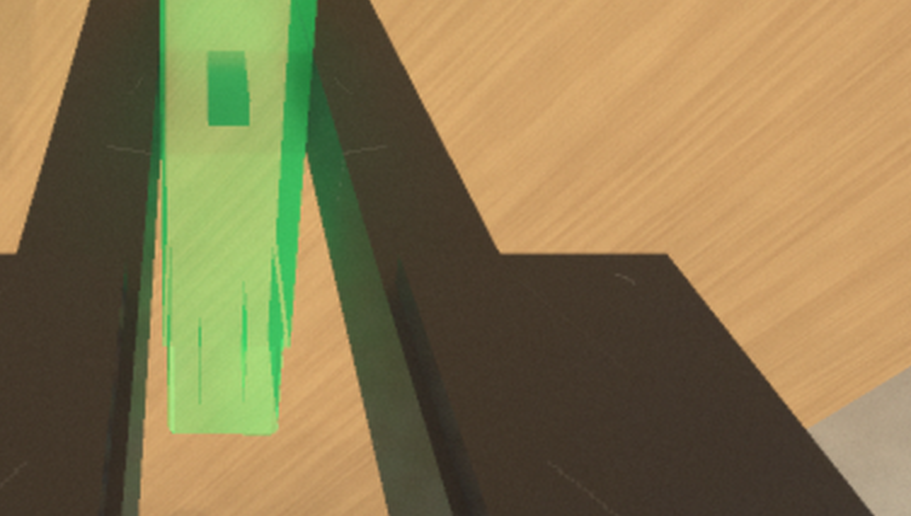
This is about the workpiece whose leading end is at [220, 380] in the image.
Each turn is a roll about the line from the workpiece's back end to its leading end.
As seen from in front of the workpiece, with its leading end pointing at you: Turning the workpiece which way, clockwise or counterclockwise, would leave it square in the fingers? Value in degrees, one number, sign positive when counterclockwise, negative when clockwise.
0
